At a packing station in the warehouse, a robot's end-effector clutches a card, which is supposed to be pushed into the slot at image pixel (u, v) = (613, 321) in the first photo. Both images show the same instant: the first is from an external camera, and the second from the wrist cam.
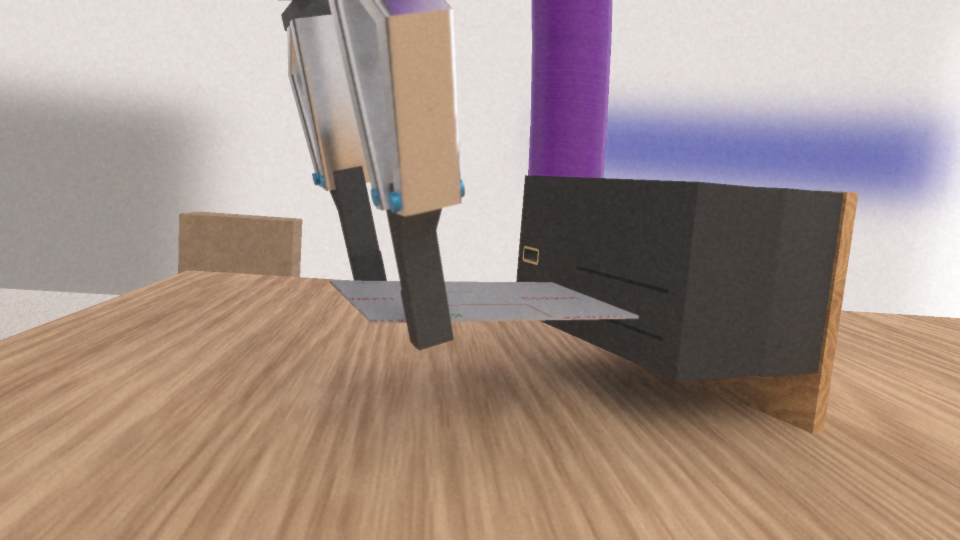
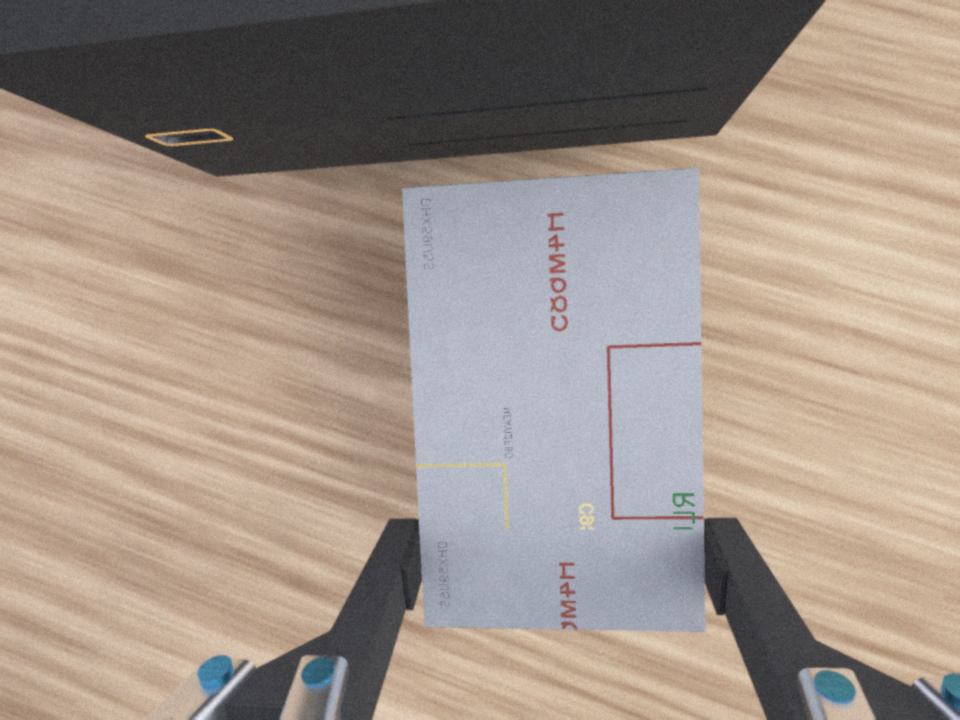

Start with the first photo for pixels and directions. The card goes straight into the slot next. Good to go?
Not yet. Shift the card 8.2 mm toward the bottom of the picture and 2.1 mm further from the camera. Then push it straight in.
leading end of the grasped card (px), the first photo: [591, 298]
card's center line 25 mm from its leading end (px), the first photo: [528, 298]
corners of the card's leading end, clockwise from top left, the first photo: [554, 283], [636, 314], [636, 317], [554, 285]
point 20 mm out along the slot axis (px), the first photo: [565, 322]
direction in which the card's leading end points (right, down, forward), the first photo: [0.91, 0.02, 0.41]
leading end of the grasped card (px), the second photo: [546, 178]
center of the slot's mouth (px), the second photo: [544, 133]
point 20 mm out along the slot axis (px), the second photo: [547, 236]
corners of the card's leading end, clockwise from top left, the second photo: [409, 187], [690, 167], [689, 168], [410, 188]
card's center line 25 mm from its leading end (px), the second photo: [550, 314]
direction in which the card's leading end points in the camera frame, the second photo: [-0.04, -1.00, -0.07]
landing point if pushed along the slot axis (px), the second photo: [544, 118]
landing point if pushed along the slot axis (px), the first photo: [616, 298]
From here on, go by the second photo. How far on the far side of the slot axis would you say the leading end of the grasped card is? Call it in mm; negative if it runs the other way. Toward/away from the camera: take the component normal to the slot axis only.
-8.4
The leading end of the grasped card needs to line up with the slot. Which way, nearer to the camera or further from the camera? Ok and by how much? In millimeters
8.4 mm further
